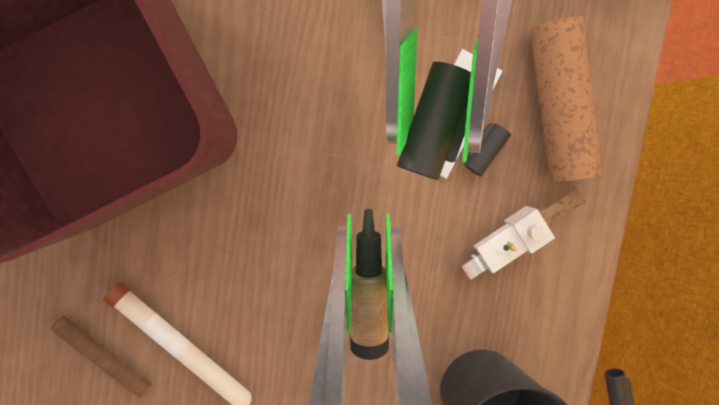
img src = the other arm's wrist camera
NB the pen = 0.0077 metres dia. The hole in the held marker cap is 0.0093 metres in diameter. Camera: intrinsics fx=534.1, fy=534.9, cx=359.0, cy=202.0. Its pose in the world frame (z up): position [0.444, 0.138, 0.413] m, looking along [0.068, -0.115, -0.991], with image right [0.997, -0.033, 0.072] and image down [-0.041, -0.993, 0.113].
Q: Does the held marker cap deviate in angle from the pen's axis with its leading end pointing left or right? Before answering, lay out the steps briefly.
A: Leading end at [417, 173]
20 mm back along its center line: [443, 100]
If it were straight, that would be at [419, 96]
The difference has a component of 25.5 px right
At about 3.97 px/mm, that's 25.5 / 3.97 = 6.4 mm
Its back end leans asin(6.4 / 20) = 19° that way, so its leading end points left
Answer: left

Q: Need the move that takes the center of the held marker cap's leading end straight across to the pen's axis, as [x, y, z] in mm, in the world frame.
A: [-12.4, 1.5, -5.8]

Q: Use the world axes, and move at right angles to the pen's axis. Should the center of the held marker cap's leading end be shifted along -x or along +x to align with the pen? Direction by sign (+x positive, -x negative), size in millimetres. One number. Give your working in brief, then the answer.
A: Move right ≈ -13.1 mm, along [0.99, -0.03, 0.13]
Move to the far side ≈ 4.2 mm, along [0.14, 0.25, -0.96]
x: -13.1 × 0.99 + 4.2 × 0.14 = -12.4 mm
Answer: -12.4

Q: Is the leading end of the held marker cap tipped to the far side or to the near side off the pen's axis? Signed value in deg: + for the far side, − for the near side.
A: -18

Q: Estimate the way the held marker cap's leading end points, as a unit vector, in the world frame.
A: [-0.36, -0.93, 0.01]

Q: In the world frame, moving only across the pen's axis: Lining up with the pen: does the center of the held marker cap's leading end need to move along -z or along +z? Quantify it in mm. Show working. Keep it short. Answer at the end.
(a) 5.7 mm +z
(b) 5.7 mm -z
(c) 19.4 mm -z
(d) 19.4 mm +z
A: Move right ≈ -13.1 mm, along [0.99, -0.03, 0.13]
Move to the far side ≈ 4.2 mm, along [0.14, 0.25, -0.96]
z: -13.1 × 0.13 + 4.2 × -0.96 = -5.7 mm
Answer: b

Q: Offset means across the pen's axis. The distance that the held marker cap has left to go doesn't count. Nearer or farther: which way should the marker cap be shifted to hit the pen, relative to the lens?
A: Farther

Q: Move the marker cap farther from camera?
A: Yes
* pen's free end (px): [368, 210]
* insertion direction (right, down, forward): [0.01, 0.93, 0.36]
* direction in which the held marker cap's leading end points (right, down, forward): [-0.33, 0.94, 0.07]

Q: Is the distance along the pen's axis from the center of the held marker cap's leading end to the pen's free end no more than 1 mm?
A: no
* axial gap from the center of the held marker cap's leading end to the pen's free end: 12.2 mm
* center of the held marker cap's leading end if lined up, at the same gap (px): [368, 168]
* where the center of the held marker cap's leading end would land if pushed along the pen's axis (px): [416, 216]
